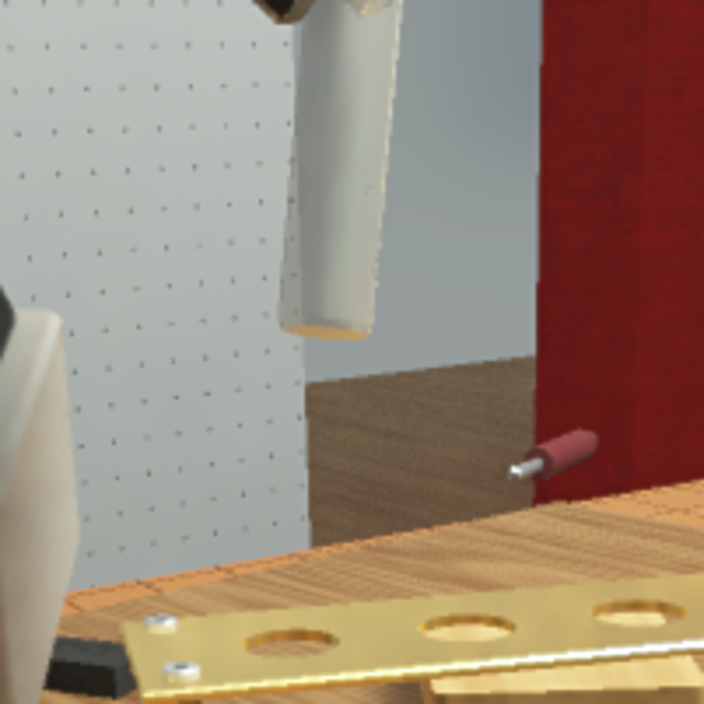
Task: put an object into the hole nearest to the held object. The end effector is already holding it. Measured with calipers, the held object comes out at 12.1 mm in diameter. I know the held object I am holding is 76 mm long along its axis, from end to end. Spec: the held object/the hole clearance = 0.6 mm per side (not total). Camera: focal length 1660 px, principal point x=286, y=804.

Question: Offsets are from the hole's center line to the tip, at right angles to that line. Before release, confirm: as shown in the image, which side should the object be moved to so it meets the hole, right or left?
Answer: Left
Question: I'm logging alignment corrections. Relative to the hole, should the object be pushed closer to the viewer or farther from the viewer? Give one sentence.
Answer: It should be pushed closer to the viewer.
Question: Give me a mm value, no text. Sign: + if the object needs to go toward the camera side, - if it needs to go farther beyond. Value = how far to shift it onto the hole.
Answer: 4
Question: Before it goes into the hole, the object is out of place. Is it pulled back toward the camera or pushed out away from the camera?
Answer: Pushed out
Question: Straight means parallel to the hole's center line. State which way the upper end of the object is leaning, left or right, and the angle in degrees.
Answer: Right, 7 degrees
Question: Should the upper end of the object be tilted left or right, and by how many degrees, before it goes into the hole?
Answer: Left, 7 degrees
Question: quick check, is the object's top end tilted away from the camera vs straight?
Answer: yes
